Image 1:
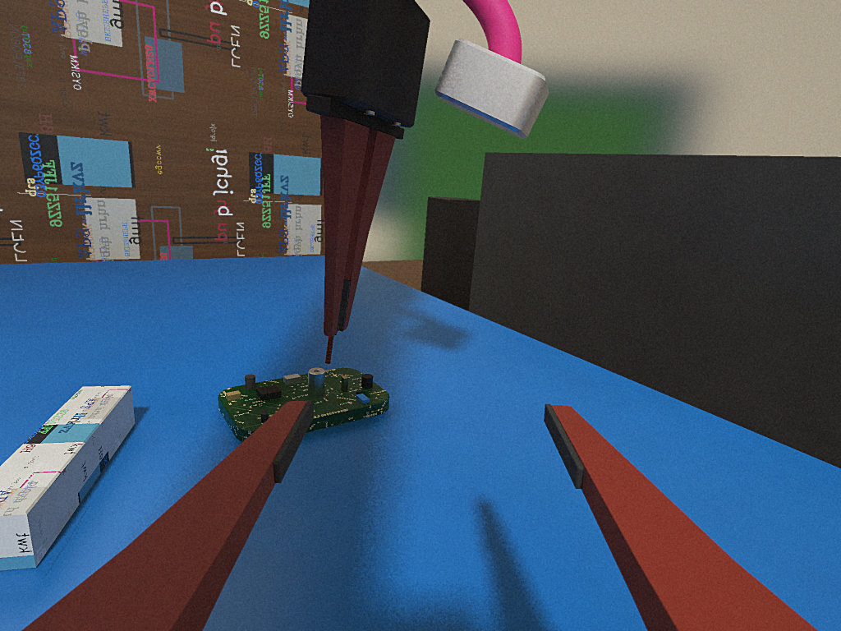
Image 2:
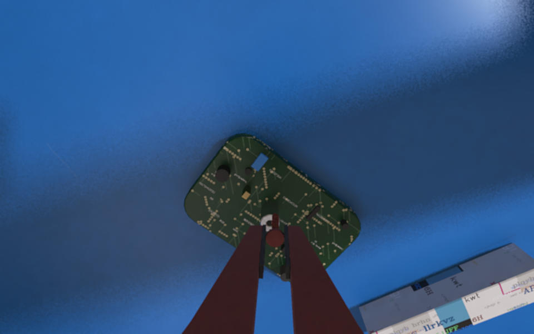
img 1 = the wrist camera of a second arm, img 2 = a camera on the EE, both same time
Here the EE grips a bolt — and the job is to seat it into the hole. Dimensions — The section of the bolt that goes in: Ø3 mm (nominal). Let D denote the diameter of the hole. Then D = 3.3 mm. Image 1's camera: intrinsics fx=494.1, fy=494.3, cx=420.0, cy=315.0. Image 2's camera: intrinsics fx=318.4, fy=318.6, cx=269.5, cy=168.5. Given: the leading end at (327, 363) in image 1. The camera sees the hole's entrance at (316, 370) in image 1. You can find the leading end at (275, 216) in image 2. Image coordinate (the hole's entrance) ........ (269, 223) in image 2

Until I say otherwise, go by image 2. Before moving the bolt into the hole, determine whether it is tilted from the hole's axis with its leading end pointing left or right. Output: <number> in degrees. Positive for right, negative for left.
1
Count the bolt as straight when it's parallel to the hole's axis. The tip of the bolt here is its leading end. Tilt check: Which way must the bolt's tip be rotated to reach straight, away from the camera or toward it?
The tip must be rotated 5° toward the camera.
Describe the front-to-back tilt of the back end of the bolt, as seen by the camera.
Leaning toward the camera
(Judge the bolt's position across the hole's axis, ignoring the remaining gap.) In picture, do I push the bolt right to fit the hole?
No
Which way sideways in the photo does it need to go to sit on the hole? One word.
left
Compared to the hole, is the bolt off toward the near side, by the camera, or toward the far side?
Toward the near side, 8 mm.
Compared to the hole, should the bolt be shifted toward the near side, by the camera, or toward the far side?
Toward the far side, 8 mm.
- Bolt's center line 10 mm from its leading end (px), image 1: (329, 345)
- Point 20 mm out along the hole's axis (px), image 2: (270, 248)
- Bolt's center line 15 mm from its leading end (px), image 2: (275, 231)
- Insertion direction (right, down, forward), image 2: [-0.01, -0.35, 0.94]
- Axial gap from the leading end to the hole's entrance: 7 mm
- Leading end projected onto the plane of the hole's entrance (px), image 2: (275, 208)
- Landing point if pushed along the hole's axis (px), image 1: (327, 374)
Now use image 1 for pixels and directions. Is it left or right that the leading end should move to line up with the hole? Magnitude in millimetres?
6 mm left
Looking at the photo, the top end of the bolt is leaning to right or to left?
right
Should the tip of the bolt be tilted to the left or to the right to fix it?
The tip should be tilted to the right.
